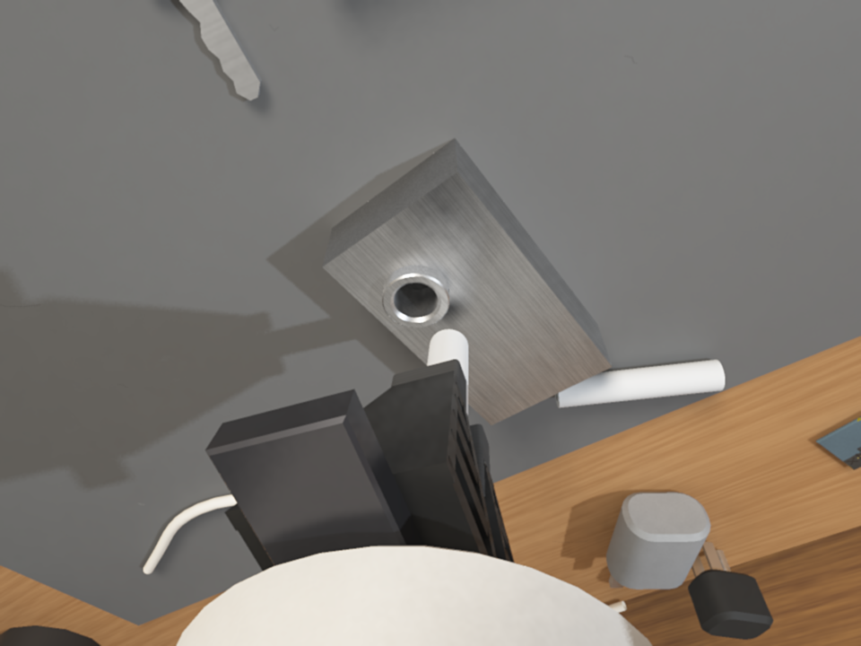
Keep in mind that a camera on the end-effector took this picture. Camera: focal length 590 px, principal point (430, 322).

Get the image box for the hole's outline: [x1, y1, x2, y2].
[393, 284, 438, 319]
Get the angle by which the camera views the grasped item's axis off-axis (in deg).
28°
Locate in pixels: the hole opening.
(415, 302)
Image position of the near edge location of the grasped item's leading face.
(449, 329)
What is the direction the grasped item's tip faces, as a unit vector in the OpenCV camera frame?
[0.06, -0.44, 0.90]
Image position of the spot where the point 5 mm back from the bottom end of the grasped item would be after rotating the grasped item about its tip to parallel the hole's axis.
(449, 358)
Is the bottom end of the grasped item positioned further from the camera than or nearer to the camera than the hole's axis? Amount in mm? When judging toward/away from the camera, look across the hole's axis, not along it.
Further, 13.5 mm
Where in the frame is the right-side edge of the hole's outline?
(438, 302)
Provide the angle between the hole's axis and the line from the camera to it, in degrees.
38°
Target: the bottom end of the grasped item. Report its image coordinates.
(448, 346)
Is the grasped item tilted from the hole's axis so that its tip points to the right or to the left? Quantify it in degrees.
Right, 3°
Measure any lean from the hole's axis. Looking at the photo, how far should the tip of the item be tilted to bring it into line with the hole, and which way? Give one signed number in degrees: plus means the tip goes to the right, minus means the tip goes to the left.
-3°
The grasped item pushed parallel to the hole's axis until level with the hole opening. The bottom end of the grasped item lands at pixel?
(448, 337)
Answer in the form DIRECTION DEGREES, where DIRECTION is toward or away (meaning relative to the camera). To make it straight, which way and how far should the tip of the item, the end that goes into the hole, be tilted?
toward 14
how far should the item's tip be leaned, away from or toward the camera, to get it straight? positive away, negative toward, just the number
-14°
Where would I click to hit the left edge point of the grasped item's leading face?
(429, 346)
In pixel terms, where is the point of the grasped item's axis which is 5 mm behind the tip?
(448, 354)
